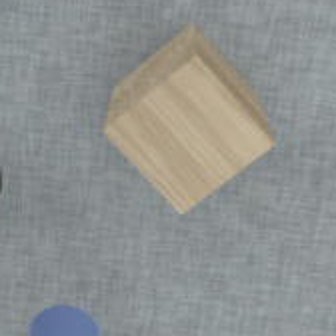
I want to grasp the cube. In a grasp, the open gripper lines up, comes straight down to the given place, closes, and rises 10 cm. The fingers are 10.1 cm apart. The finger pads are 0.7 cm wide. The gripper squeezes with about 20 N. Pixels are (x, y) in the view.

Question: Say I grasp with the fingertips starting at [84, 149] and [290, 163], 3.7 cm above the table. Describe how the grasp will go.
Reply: It slips out as the fingers close.
